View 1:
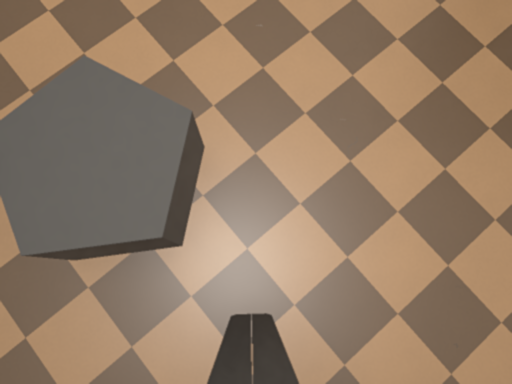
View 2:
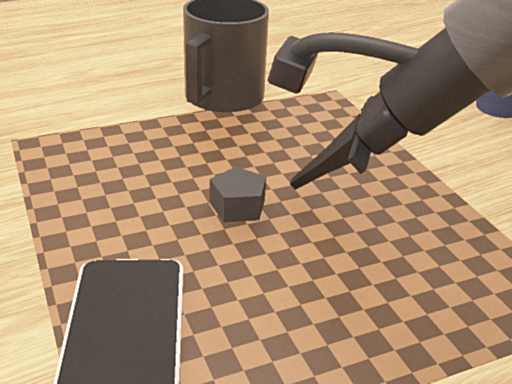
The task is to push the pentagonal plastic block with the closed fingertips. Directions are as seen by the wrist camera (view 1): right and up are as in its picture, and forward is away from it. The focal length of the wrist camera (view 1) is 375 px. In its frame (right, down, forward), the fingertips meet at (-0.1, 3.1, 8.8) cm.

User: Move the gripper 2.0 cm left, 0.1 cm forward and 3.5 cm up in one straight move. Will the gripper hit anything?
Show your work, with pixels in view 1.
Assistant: Path of the gripper's tip: (251, 322) to (166, 172)
Height above the table: 0.9 cm to 1.5 cm
After 2.5 cm, a finger hits the pentagonal plastic block at (164, 238).
Answer: Yes
